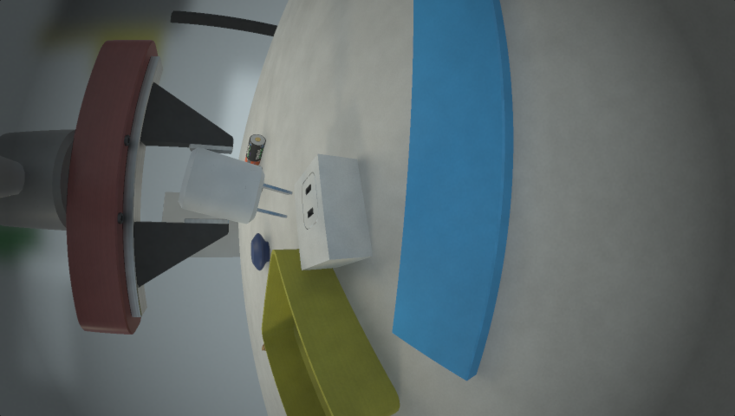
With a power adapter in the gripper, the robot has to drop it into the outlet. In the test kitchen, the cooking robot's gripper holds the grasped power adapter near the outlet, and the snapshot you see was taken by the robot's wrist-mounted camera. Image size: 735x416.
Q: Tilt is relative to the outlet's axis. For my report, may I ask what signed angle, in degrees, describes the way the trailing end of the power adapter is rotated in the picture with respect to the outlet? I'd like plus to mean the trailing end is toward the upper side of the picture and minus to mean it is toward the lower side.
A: +12°
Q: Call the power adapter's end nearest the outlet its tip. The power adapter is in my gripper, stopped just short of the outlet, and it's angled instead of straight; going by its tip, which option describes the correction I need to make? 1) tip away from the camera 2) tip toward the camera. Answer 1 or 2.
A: 2
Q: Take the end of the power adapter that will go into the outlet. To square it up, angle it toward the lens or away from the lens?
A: Toward the lens
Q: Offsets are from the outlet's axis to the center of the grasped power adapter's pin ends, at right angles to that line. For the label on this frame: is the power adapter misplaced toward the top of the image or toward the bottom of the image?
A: Bottom
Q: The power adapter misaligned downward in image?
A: Yes
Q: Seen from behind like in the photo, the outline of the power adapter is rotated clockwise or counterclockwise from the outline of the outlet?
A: clockwise
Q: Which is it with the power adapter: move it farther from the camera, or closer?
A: Move it closer to the camera, 9 mm.
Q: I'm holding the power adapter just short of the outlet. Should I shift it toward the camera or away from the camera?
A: I should shift it toward the camera.
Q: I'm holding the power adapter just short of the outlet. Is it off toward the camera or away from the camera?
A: It's off away from the camera.
